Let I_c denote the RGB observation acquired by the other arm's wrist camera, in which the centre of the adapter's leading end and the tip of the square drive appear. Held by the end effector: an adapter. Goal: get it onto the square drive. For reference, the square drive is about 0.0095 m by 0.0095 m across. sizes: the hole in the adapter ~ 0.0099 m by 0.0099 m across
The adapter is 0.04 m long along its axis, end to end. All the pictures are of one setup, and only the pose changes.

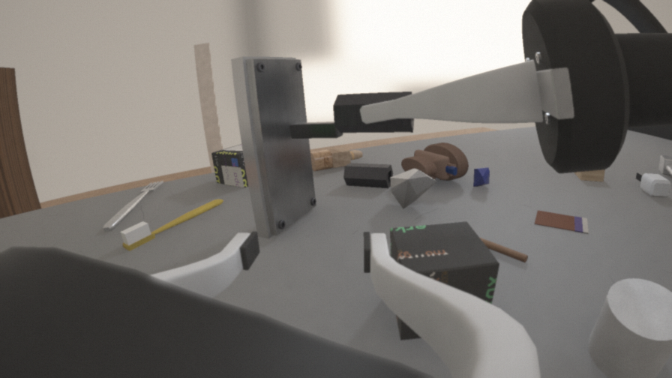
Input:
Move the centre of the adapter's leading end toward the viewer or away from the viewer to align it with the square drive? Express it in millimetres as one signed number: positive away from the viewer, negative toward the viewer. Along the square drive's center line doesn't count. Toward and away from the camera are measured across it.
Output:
20
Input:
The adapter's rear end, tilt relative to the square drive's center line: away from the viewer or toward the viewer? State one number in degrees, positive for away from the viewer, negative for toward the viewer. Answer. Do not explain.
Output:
7.8
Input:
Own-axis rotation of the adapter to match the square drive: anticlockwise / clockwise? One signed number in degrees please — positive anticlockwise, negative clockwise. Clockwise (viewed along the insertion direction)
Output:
0.0
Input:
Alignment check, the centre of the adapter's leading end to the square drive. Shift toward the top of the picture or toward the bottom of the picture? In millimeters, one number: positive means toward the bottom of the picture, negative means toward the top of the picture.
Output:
9
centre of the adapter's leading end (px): (338, 113)
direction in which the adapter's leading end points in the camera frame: [-0.95, -0.03, 0.31]

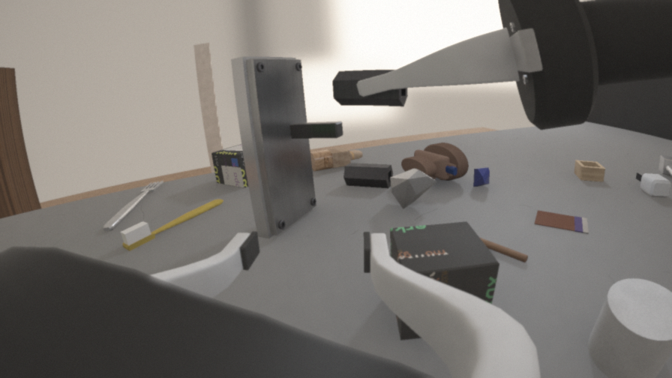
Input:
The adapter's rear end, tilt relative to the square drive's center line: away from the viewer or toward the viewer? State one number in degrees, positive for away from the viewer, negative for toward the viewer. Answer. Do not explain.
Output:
-1.2
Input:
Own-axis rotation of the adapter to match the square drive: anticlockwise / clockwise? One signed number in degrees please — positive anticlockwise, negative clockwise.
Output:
-2.6
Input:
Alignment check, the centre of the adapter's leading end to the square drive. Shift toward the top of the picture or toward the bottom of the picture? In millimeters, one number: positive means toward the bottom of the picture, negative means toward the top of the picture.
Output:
26
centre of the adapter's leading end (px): (339, 88)
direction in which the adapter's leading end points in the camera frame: [-0.89, -0.12, 0.44]

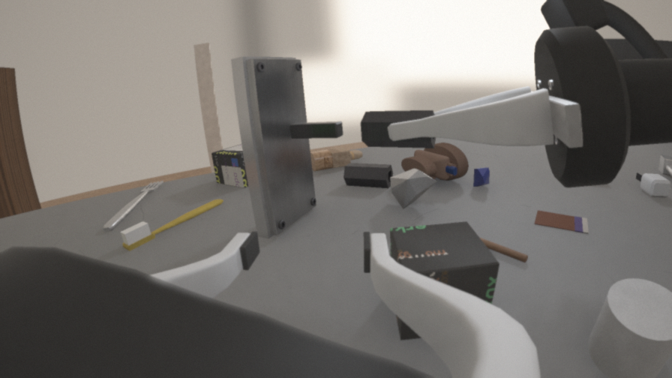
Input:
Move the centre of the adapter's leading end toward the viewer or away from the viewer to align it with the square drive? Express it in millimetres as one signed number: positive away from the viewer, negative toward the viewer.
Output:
0
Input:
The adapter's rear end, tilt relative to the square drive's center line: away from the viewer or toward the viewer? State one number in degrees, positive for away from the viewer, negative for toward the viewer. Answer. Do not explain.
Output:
0.0
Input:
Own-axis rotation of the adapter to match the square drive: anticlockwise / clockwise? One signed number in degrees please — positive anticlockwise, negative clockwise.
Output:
0.0
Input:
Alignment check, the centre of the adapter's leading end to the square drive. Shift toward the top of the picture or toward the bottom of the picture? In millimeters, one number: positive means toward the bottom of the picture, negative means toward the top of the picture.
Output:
0
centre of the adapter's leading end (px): (366, 129)
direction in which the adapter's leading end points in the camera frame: [-0.90, -0.06, 0.44]

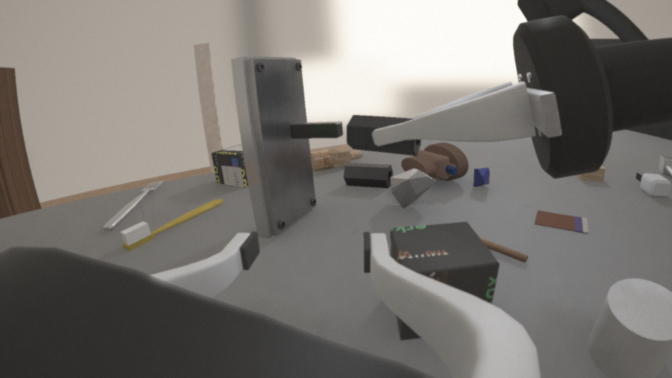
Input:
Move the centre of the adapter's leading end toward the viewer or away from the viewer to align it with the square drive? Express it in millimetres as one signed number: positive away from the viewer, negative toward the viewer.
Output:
0
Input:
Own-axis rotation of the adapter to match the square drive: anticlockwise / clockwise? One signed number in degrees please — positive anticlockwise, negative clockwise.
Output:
0.0
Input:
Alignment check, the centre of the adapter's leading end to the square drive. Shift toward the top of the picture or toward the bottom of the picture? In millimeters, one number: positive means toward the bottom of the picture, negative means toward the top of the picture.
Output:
-2
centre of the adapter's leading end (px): (352, 132)
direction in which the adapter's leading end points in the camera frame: [-0.89, -0.14, 0.43]

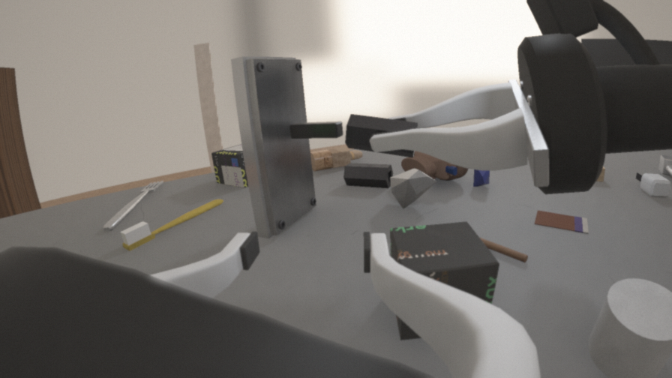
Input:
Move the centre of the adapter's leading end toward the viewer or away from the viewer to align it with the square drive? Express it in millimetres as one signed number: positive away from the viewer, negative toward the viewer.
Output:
1
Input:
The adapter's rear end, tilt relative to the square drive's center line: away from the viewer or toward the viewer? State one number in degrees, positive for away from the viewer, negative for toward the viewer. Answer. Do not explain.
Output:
11.9
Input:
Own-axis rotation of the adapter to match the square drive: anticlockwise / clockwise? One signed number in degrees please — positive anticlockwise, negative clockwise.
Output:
-1.9
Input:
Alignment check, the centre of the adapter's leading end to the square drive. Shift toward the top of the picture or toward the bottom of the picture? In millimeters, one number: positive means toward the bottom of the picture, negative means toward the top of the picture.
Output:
-1
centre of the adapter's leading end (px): (349, 131)
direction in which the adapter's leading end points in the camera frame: [-0.96, -0.16, 0.22]
